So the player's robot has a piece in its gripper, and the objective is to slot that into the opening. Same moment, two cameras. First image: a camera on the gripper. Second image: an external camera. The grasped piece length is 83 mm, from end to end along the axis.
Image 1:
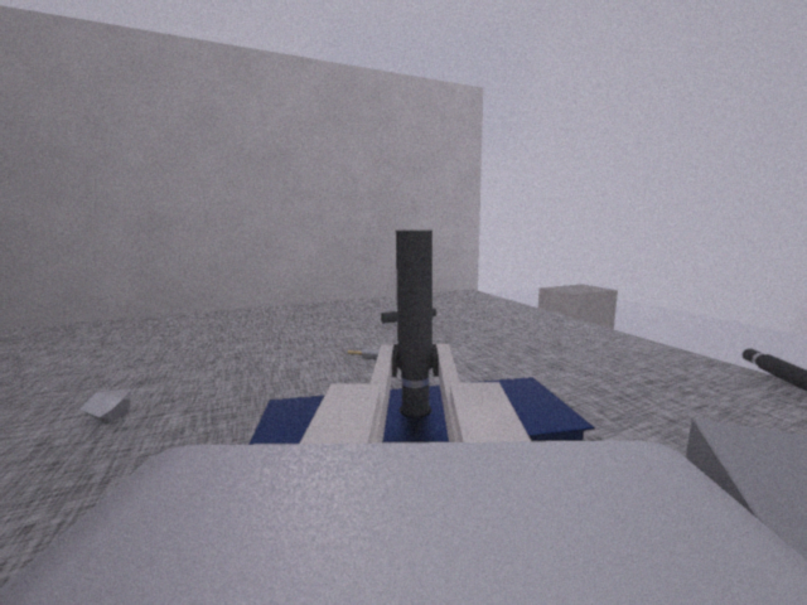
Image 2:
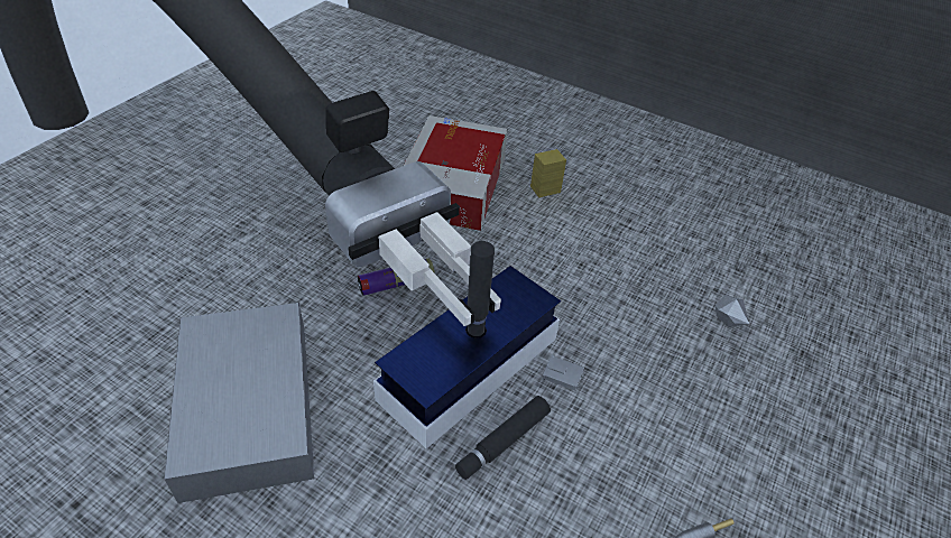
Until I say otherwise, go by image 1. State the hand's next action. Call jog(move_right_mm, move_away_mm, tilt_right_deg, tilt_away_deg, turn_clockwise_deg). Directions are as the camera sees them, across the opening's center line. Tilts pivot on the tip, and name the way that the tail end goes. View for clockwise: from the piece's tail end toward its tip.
jog(0.0, 0.0, 0, 0, 0)
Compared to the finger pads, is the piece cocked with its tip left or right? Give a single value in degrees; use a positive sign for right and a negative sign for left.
0.0
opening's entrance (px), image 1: (415, 409)
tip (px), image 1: (415, 409)
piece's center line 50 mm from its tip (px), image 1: (414, 305)
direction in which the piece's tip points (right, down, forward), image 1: [0.01, 0.98, 0.19]
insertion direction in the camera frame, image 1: [0.01, 0.98, 0.19]
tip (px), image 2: (476, 330)
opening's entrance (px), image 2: (476, 330)
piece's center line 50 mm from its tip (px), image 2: (479, 283)
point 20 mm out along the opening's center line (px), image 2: (477, 312)
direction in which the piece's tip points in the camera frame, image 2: [-0.05, 0.71, 0.71]
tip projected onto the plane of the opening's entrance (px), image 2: (476, 330)
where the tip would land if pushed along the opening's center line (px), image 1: (415, 409)
